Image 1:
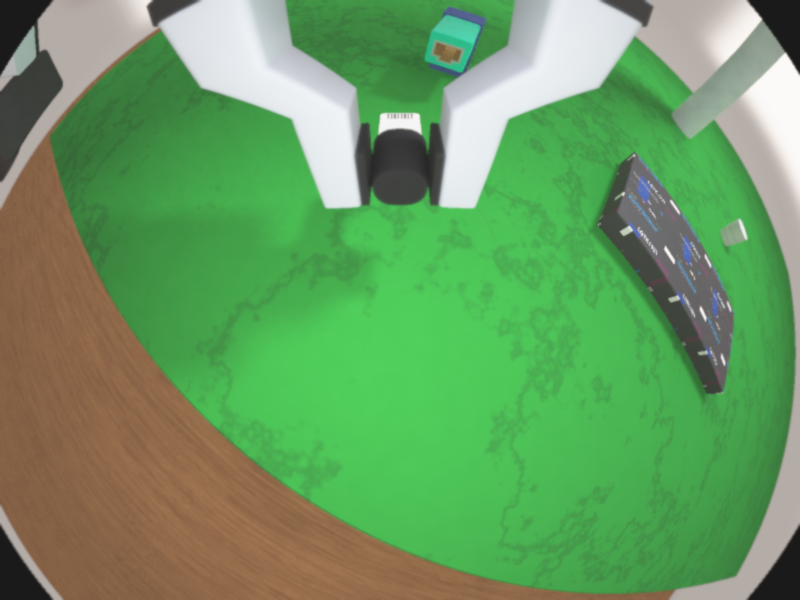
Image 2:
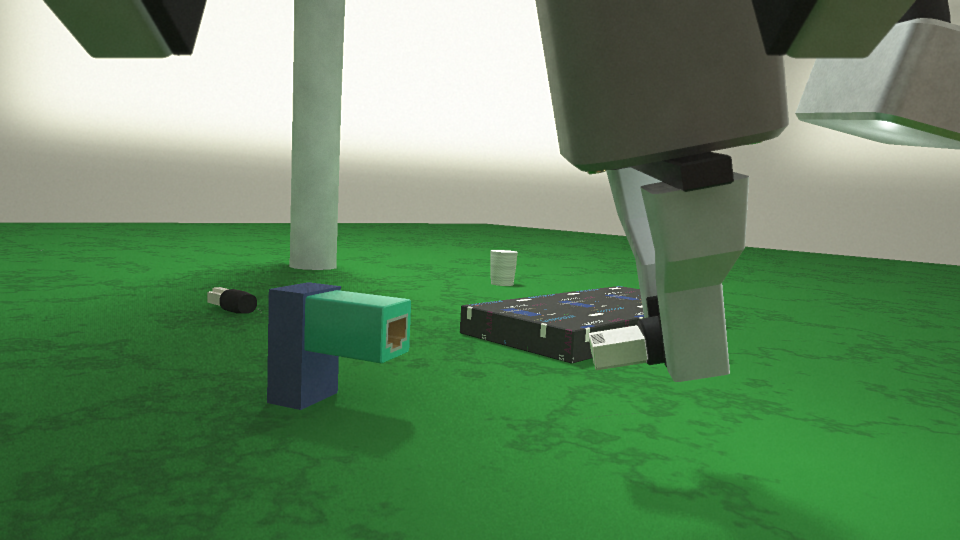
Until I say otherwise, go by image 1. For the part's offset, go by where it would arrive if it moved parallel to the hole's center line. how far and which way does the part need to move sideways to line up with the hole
2.1 mm right

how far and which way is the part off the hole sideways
2.1 mm left

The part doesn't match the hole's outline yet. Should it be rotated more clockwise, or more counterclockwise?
It should be rotated more clockwise.

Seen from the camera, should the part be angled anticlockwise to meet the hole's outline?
No

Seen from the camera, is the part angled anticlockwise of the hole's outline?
Yes

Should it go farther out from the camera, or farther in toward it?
Farther out from the camera, 2.7 mm.

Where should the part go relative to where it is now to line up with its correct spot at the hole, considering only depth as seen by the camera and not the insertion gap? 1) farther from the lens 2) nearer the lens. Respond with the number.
1

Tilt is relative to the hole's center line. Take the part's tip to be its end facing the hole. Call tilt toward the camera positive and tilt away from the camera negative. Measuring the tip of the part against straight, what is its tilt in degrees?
-17°

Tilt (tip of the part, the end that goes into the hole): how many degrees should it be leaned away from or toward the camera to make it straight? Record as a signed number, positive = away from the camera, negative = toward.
-17°

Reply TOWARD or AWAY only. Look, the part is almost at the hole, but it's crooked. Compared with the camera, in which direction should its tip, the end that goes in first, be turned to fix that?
TOWARD

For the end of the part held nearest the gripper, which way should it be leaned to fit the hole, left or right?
left
